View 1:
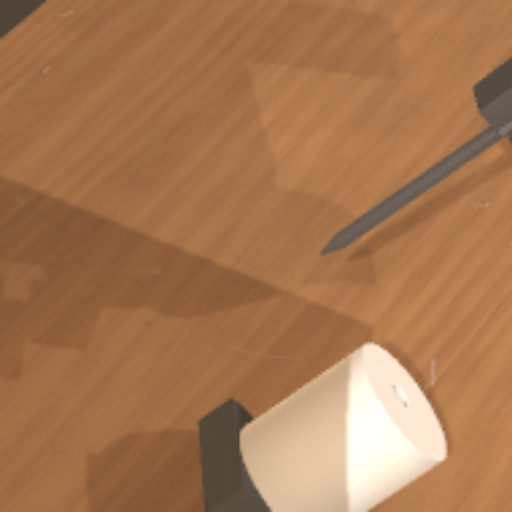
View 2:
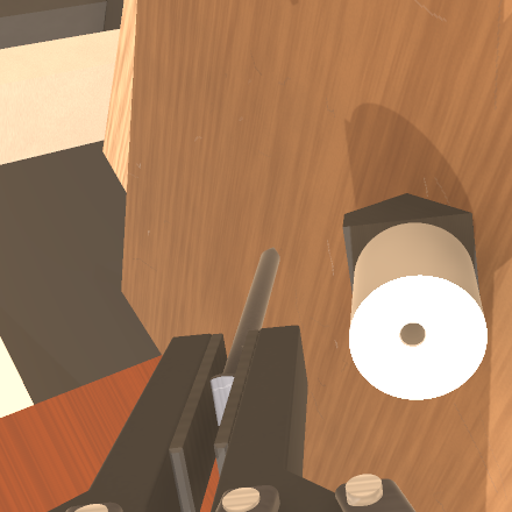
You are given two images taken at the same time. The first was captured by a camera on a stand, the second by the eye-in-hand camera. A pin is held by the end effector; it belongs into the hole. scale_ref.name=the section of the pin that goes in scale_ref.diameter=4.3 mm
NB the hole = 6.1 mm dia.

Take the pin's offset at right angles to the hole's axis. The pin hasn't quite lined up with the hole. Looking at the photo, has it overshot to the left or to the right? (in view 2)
It has overshot to the left.

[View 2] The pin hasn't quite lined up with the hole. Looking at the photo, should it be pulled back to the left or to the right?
It should be pulled back to the right.

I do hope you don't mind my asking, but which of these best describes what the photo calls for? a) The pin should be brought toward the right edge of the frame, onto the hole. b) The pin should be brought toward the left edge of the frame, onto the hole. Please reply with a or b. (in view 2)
a

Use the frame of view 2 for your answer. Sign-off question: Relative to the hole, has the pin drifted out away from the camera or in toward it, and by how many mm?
In toward the camera, 19.6 mm
